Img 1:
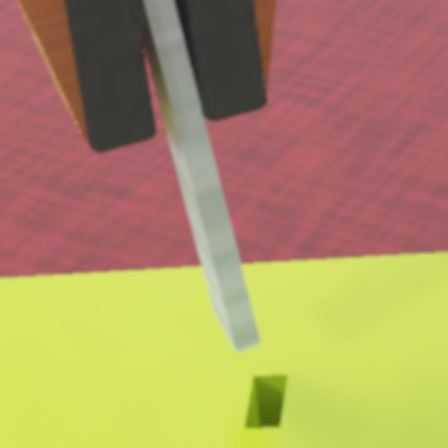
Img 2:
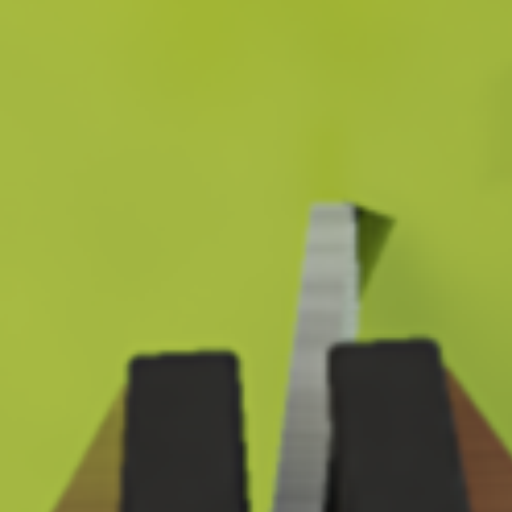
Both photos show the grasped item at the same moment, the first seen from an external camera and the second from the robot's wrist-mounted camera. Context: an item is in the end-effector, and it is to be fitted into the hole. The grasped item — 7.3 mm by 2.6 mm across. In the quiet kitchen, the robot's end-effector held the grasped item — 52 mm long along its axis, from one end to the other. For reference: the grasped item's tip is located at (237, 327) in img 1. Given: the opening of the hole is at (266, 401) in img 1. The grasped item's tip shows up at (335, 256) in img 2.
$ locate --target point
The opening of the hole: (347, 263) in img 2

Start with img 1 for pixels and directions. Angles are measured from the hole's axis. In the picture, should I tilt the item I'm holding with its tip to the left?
Yes
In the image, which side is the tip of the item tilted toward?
Right
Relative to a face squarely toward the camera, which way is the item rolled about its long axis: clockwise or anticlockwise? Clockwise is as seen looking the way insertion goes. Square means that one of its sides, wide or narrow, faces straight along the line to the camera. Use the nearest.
Anticlockwise
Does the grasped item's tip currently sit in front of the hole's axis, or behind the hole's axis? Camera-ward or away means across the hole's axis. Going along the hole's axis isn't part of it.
Behind
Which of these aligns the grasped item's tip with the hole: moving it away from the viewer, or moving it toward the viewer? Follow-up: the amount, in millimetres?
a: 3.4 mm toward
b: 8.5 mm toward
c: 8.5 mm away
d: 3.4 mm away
a
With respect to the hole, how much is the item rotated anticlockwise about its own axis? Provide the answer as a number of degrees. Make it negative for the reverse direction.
24.6
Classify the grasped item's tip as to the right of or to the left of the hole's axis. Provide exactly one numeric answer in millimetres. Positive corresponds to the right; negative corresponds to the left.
-1.7
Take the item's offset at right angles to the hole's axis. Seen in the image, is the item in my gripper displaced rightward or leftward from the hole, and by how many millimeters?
Leftward, 1.7 mm
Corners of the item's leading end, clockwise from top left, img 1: (214, 313), (238, 303), (261, 343), (236, 353)
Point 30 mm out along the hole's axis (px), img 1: (227, 140)
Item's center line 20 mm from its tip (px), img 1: (194, 163)
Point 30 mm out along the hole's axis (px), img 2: (372, 490)
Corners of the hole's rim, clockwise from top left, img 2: (345, 200), (396, 218), (349, 324), (299, 307)
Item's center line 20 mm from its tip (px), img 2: (317, 414)
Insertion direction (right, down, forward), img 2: [0.05, -0.39, 0.92]
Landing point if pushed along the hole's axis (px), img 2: (331, 213)
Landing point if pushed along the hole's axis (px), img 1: (246, 383)
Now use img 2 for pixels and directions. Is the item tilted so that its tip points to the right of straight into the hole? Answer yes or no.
yes
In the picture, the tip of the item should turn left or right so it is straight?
left
